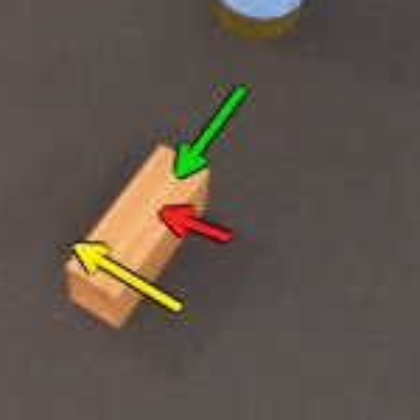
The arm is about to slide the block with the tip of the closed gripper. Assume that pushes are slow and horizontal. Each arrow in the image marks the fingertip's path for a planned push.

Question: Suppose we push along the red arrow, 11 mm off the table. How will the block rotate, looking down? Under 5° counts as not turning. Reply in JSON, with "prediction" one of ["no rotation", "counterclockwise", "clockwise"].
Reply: {"prediction": "counterclockwise"}
